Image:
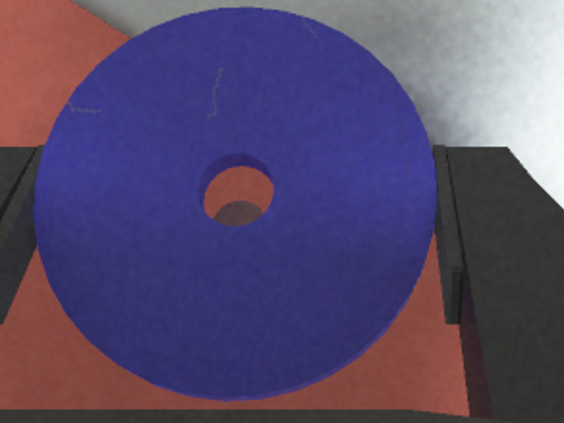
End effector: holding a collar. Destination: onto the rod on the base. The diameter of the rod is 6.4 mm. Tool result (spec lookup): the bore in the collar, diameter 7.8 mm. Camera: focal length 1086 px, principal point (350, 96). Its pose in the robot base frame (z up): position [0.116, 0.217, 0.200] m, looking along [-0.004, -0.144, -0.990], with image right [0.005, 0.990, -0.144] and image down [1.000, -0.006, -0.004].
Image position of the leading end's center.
(240, 201)
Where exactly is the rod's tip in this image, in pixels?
(240, 227)
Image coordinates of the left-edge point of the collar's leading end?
(46, 206)
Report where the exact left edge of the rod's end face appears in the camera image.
(212, 227)
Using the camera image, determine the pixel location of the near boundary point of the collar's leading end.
(239, 401)
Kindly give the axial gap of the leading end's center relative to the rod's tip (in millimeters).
9 mm
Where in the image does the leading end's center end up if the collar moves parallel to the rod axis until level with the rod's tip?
(240, 222)
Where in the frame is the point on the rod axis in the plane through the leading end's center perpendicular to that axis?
(240, 206)
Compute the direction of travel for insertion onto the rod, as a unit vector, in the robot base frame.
[0.37, -0.23, -0.90]
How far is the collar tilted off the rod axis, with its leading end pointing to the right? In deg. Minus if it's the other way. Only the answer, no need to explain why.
6
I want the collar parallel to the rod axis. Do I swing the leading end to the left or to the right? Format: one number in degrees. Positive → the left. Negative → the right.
6
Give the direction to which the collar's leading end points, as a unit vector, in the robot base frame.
[0.35, -0.14, -0.93]
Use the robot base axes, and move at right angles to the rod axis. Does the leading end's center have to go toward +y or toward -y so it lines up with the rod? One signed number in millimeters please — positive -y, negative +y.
0
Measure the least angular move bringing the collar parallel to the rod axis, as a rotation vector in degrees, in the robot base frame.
[-5, -2, -2]
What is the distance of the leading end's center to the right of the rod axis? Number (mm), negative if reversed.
0
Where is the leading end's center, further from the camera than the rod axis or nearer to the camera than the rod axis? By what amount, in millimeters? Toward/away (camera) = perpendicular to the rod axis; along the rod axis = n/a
Further, 1 mm
